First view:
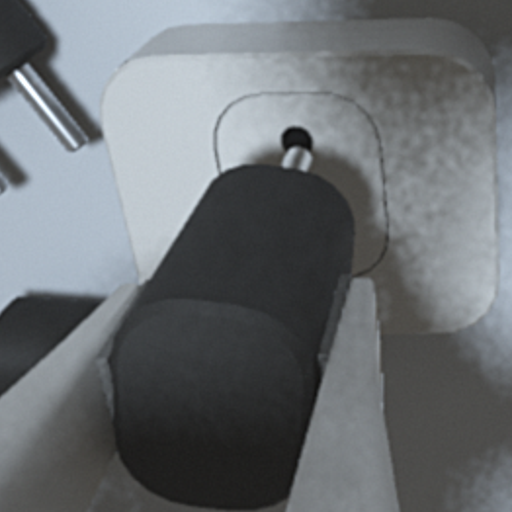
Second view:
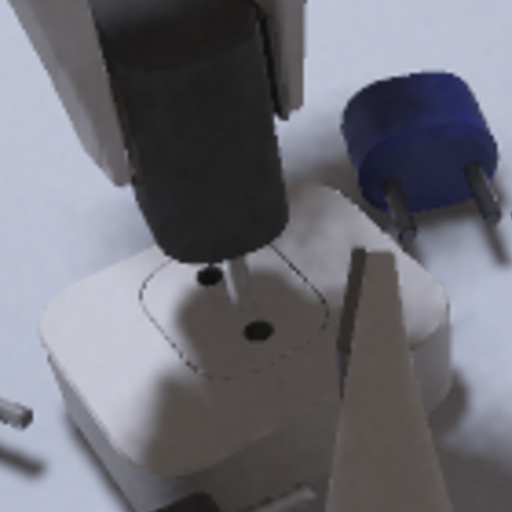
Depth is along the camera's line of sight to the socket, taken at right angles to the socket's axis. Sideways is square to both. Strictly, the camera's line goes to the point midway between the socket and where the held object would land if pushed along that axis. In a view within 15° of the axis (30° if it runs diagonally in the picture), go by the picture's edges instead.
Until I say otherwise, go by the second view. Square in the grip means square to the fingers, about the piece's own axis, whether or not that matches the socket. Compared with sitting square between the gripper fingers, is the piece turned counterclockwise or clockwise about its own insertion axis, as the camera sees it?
Clockwise
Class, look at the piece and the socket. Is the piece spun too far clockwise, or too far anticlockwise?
clockwise
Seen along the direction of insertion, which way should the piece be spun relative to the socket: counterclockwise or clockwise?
It should be spun counterclockwise.
